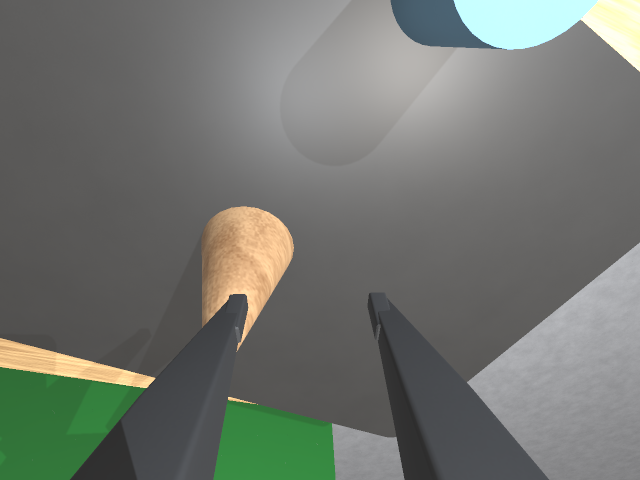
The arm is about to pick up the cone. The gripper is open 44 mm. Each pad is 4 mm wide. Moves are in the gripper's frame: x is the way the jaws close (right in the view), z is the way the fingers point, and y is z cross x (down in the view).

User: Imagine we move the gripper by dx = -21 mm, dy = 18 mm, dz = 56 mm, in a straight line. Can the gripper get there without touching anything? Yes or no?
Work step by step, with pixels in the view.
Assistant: Path of the gripper's tip: (308, 300) to (269, 254)
Height above the table: 110 mm to 54 mm
Nothing is in the way.
Answer: Yes

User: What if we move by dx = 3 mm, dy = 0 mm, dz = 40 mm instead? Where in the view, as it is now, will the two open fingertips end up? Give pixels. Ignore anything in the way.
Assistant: (267, 242) and (360, 241)

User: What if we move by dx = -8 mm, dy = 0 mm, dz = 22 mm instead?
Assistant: (237, 265) and (341, 264)

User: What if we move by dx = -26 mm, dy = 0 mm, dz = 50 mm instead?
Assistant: (211, 231) and (300, 231)

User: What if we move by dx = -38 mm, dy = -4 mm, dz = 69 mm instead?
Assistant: (195, 208) and (277, 207)

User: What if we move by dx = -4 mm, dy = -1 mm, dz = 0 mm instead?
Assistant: (236, 298) and (357, 297)

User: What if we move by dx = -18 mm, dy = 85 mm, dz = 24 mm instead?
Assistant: (239, 383) and (316, 381)

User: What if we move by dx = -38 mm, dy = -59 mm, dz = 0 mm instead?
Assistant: (76, 132) and (246, 133)

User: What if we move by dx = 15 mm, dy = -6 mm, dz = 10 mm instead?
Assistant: (289, 270) and (403, 269)
